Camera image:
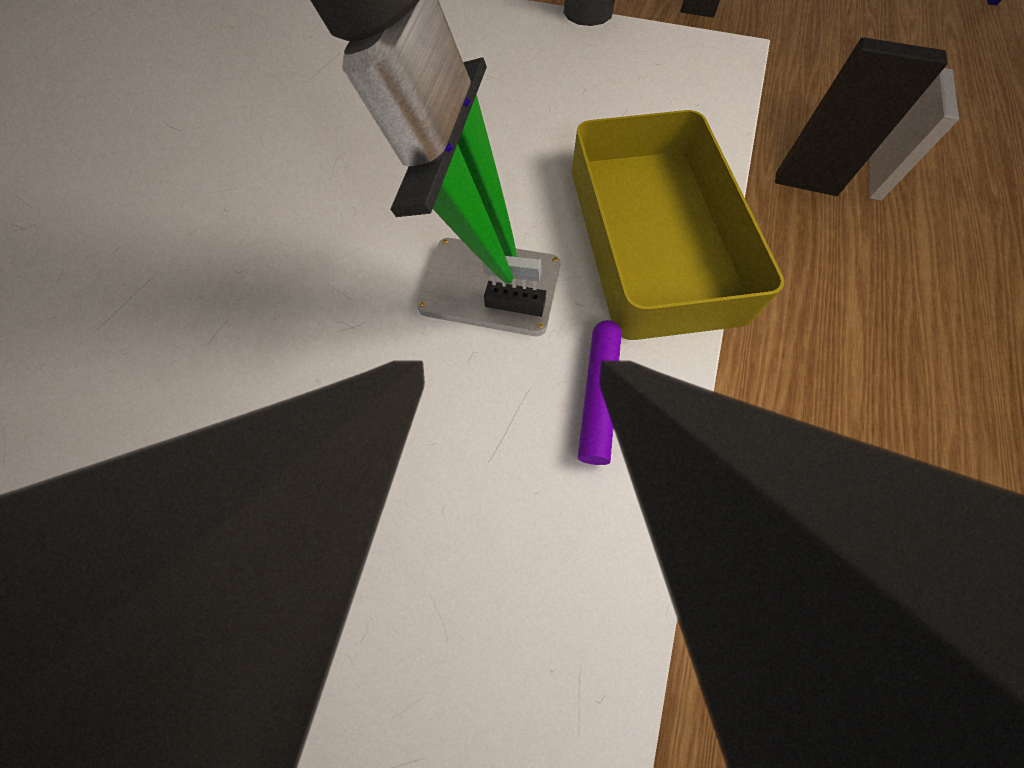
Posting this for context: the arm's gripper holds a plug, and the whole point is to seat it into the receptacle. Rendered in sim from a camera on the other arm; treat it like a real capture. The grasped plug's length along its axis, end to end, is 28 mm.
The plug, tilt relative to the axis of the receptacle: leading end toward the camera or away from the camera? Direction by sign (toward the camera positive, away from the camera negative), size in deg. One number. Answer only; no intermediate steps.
3
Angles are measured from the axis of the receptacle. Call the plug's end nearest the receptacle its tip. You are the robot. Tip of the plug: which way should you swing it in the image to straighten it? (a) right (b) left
b
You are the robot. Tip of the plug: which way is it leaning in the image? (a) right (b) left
a
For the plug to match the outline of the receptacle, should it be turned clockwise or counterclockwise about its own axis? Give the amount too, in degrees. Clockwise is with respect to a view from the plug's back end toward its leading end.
0 degrees
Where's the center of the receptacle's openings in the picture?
(515, 293)
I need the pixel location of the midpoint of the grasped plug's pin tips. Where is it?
(514, 286)
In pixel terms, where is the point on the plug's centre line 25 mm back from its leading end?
(511, 263)
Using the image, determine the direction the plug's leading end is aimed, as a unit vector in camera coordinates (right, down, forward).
[0.08, 0.45, 0.89]
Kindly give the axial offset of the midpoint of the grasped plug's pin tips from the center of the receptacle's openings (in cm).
1.06 cm
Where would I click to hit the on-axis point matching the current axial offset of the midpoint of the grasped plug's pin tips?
(515, 284)
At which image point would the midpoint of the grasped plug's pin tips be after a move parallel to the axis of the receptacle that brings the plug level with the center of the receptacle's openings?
(514, 294)
